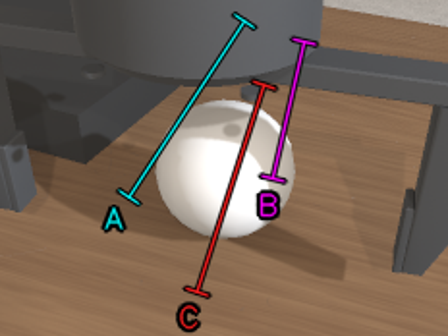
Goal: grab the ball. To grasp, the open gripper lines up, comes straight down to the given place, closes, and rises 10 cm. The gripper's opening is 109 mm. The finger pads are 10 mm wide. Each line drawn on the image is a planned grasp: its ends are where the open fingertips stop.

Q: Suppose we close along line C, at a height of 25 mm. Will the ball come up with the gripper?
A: Yes
